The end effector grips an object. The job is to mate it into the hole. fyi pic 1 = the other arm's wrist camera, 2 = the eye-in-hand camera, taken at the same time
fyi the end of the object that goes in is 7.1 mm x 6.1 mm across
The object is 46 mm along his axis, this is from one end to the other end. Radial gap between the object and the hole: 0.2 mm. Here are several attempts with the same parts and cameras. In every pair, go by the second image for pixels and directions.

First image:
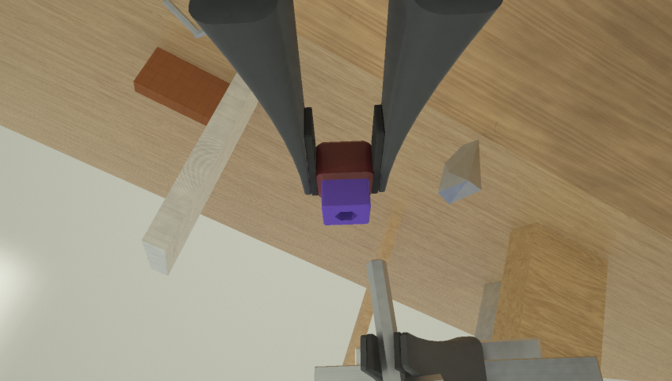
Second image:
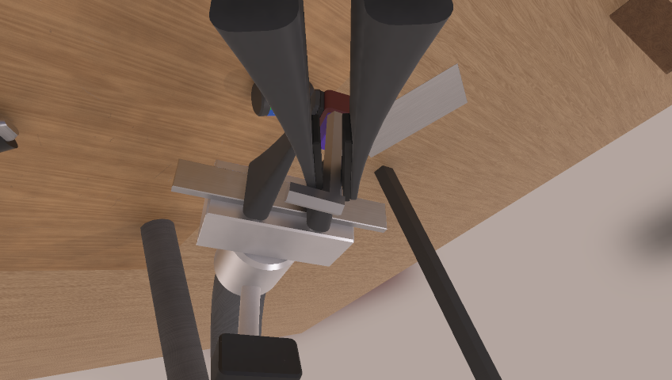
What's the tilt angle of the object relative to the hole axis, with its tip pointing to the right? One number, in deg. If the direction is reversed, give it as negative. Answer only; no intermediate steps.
+3.0
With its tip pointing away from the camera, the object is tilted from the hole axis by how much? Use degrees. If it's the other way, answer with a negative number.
+4.9

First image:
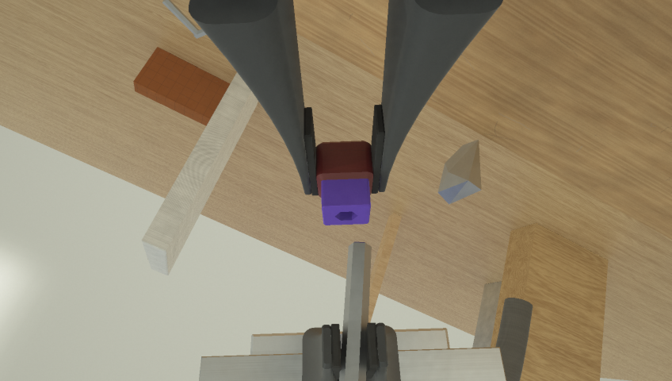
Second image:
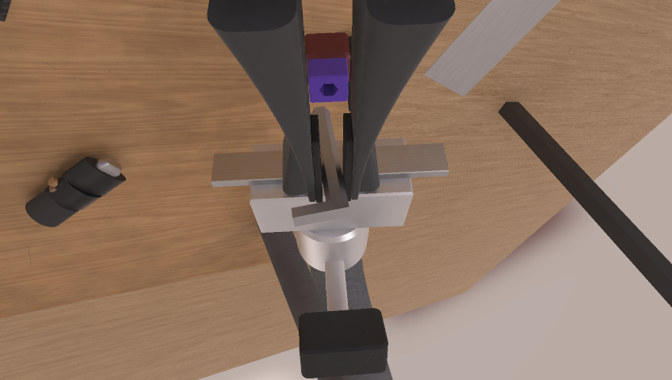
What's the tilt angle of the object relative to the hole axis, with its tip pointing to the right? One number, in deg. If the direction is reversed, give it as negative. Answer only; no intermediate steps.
-6.2
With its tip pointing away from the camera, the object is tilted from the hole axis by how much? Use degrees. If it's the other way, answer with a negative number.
-0.3

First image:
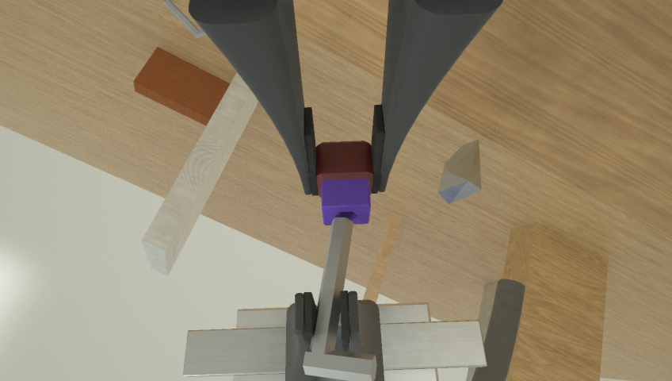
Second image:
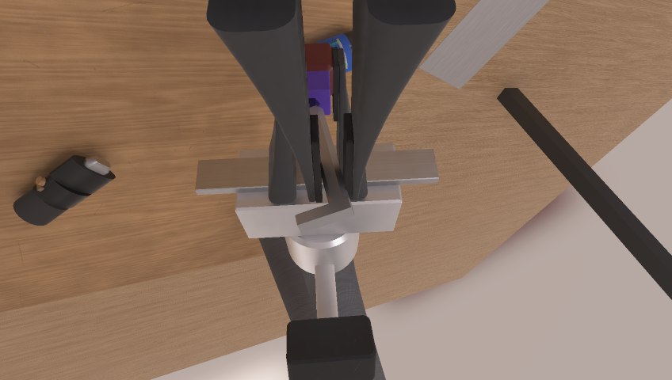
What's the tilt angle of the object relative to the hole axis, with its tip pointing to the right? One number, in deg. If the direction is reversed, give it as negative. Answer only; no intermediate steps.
-10.6
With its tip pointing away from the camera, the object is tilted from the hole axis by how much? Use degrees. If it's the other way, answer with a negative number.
-0.4

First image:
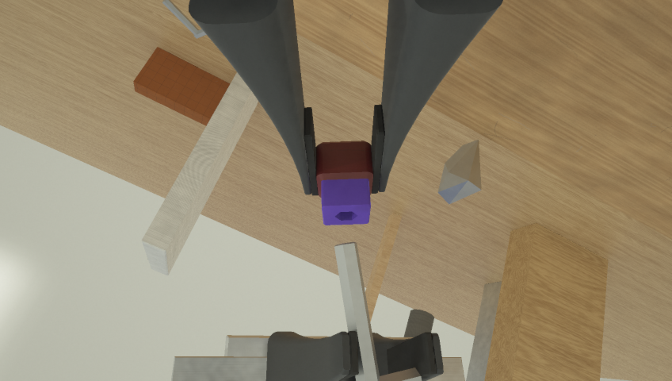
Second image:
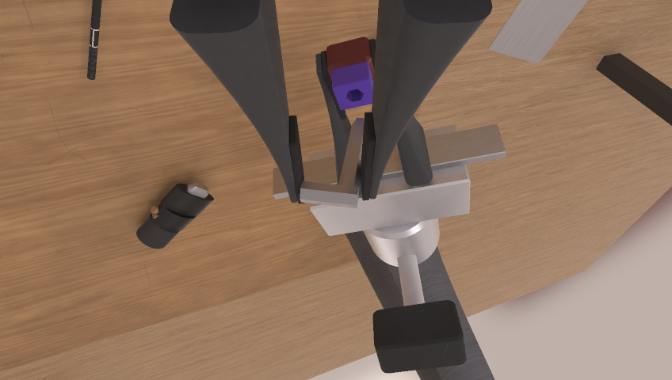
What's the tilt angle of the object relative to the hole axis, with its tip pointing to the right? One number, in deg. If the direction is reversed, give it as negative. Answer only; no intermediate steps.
+9.8
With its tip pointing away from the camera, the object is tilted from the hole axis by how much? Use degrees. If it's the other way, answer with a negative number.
+17.2

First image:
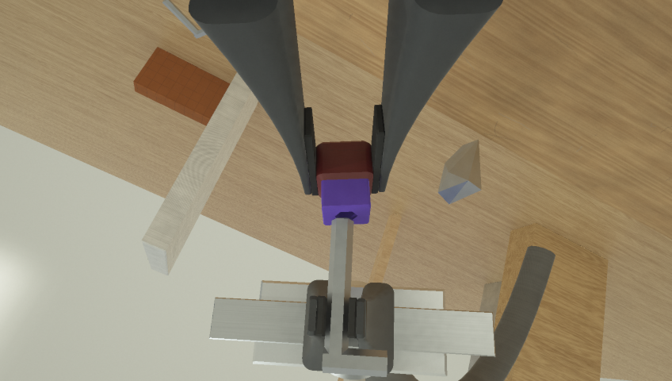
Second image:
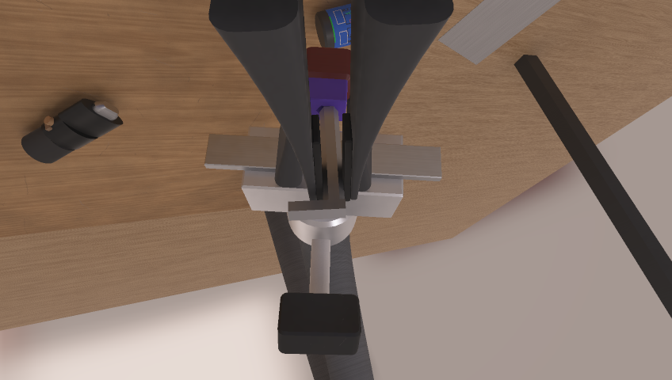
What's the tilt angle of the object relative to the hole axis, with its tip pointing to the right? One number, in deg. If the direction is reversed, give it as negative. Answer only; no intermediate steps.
-4.9
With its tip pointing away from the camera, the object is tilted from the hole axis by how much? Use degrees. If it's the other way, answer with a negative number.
+9.4

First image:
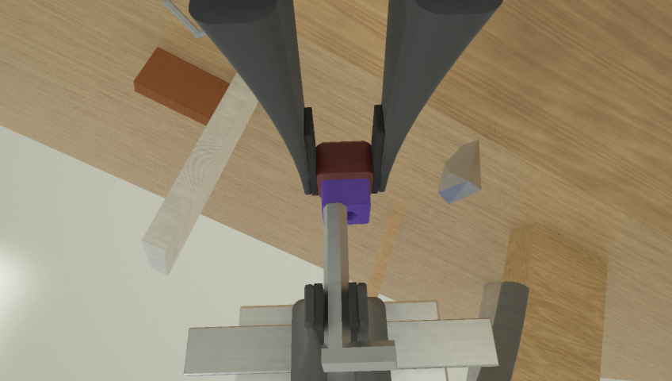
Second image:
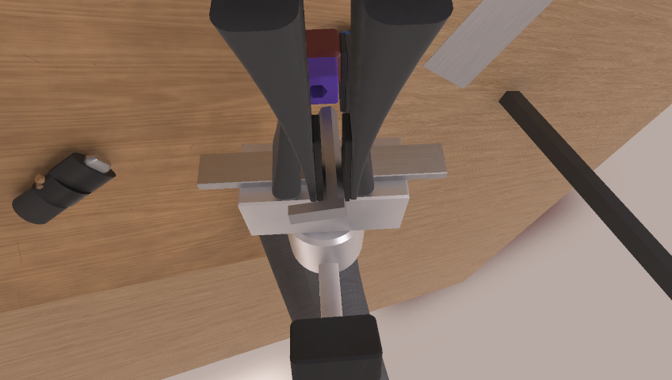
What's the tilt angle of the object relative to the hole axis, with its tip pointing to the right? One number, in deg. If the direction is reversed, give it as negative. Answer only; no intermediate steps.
-0.8
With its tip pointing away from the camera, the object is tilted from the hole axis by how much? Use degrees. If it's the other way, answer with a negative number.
+1.8
